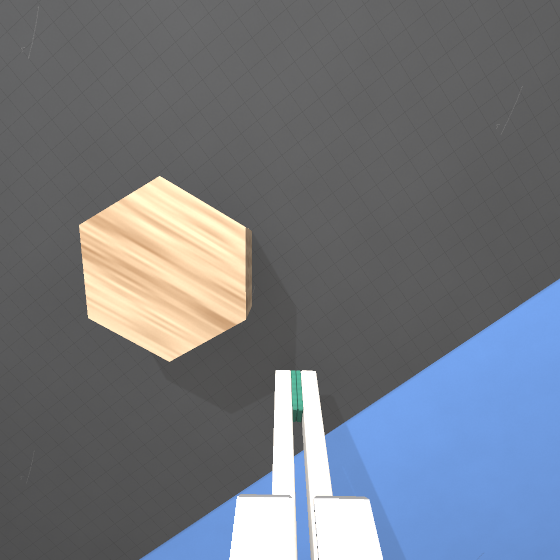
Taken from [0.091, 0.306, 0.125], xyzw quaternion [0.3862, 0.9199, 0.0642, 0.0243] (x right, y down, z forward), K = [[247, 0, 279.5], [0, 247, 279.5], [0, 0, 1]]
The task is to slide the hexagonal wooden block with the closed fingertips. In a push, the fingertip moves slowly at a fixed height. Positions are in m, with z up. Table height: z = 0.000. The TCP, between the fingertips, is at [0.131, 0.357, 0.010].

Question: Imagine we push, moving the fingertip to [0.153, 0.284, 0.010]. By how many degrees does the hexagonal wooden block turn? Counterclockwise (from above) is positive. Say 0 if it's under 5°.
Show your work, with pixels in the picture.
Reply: The push goes from [295, 376] to [155, 307].
In the picture, it goes mostly left.
The center of mass is at [176, 270].
The push's line passes below the center of mass.
Pushing left, below the center of mass, turns it clockwise.
Answer: -35
